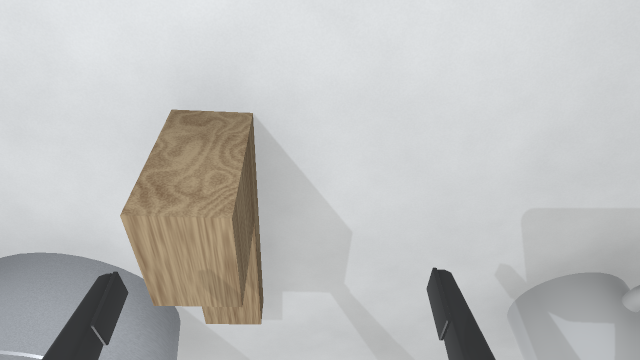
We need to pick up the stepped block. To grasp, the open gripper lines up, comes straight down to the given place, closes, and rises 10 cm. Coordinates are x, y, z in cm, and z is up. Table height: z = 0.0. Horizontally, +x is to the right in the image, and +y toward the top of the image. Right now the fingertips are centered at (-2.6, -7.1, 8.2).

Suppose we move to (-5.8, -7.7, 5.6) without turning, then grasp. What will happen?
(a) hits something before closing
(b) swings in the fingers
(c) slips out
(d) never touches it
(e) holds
e
